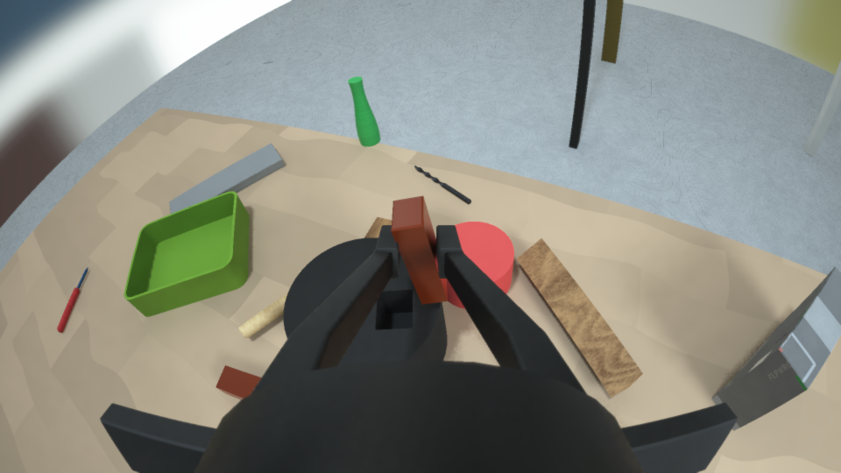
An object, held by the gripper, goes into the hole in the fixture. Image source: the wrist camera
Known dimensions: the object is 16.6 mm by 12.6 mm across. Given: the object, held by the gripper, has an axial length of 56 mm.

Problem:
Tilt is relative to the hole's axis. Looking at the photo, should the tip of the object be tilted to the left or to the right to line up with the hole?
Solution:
To the left.

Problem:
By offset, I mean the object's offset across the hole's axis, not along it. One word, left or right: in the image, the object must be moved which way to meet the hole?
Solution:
left

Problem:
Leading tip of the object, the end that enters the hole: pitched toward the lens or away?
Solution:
Toward the lens

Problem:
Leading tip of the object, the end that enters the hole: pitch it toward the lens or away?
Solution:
Away
